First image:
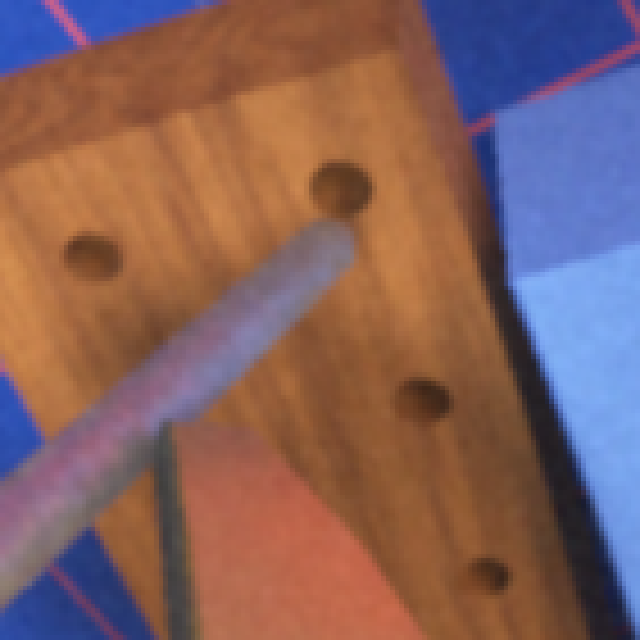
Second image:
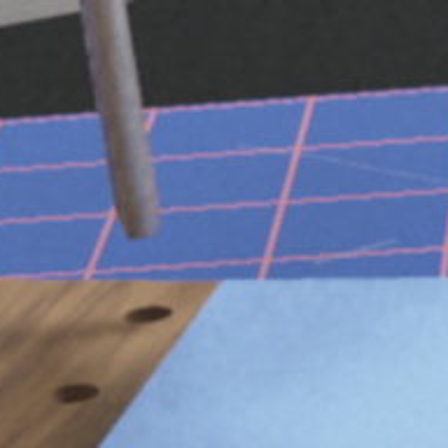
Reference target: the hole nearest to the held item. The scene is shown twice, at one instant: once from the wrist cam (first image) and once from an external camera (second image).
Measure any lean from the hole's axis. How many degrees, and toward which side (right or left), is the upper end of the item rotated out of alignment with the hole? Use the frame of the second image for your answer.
3° to the left

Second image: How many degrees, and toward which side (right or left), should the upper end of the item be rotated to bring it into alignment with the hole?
3° to the right

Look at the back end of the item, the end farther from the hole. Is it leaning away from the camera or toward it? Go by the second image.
Away

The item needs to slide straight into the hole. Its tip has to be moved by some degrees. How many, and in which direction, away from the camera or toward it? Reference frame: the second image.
21 degrees, away from the camera.
